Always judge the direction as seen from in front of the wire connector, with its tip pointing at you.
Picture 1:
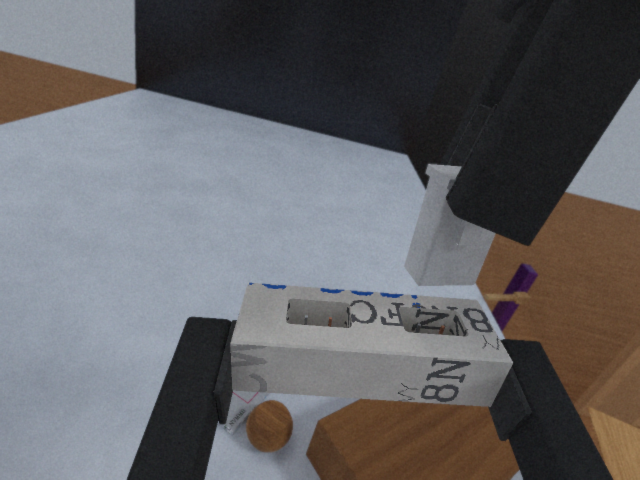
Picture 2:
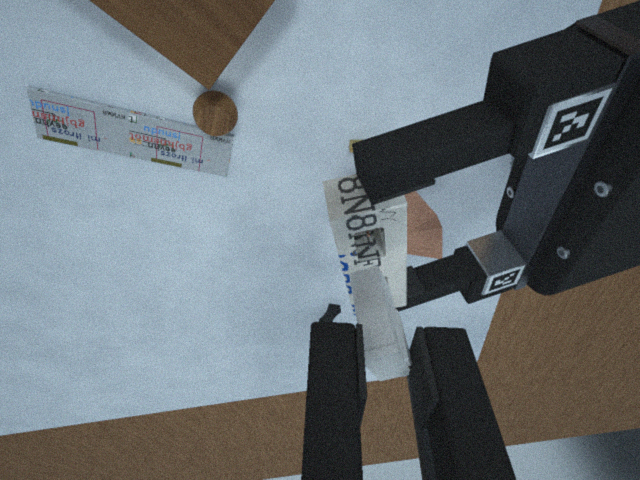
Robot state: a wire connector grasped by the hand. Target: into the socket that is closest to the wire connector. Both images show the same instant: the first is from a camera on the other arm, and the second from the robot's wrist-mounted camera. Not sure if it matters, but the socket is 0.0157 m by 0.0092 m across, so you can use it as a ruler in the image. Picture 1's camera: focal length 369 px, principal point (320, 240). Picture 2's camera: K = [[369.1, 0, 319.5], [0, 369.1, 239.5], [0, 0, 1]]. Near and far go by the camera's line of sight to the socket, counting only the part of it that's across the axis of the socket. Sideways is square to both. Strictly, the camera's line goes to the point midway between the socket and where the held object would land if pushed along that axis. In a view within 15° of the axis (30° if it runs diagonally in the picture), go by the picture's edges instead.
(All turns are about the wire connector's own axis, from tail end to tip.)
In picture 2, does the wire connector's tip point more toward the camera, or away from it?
Away

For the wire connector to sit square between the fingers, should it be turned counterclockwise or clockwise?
Counterclockwise
